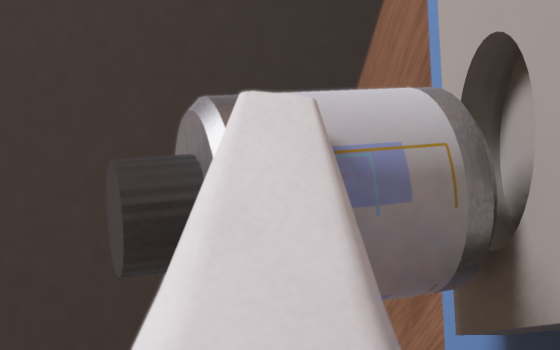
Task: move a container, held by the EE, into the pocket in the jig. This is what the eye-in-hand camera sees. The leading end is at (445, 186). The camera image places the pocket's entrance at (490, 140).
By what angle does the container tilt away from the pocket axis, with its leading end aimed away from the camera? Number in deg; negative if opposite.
14
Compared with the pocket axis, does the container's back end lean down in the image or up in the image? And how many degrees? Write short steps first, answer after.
Leading end at (445, 186)
50 mm back along its center line: (156, 214)
If it were straight, that would be at (151, 179)
The difference has a component of 31.1 px down in the image
At about 6.41 px/mm, that's 31.1 / 6.41 = 4.9 mm
Its back end leans asin(4.9 / 50) = 6° that way, so its leading end points up in the image
So: down, 6 degrees
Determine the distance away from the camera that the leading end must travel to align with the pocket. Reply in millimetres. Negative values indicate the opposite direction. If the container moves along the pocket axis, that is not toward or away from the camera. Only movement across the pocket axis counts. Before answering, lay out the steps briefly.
Leading end at (445, 186), pocket at (490, 140)
Gap along the axis ≈ 6.5 mm
Pushed straight in, it lands at (481, 187)
Its miss has a component of 8.2 px farther from the camera
Scale that way ≈ 2.02 px/mm
Offset = 8.2 / 2.02 = 4.1 mm
So: -4.1
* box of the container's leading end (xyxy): [403, 98, 497, 276]
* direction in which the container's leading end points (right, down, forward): [0.92, -0.05, 0.39]
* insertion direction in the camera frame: [0.99, 0.04, 0.15]
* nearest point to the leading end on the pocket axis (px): (453, 139)
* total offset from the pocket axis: 9.1 mm
